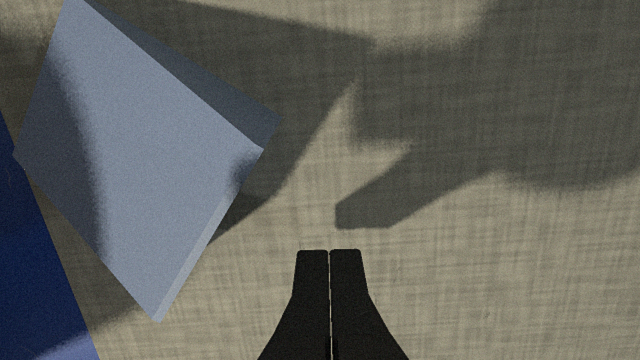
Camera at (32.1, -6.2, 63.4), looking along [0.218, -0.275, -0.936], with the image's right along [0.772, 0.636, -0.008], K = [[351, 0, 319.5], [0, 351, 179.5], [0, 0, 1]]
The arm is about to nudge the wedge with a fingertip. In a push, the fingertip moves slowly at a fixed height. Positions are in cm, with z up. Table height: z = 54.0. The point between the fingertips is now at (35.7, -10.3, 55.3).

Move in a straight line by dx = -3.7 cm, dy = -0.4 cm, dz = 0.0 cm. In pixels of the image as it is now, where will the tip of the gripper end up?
(206, 192)

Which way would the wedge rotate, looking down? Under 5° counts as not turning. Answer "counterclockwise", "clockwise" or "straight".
straight

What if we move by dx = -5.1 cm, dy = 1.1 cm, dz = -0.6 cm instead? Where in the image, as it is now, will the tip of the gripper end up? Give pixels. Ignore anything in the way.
(199, 105)
